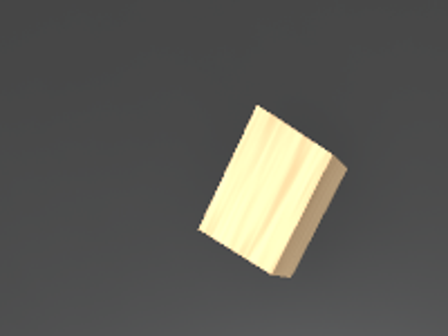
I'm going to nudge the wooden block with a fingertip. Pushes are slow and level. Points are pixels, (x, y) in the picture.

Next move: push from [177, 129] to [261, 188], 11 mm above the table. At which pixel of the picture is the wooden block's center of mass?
[275, 197]

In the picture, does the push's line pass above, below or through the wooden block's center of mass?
Through it

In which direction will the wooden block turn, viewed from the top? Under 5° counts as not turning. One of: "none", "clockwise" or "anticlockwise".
none
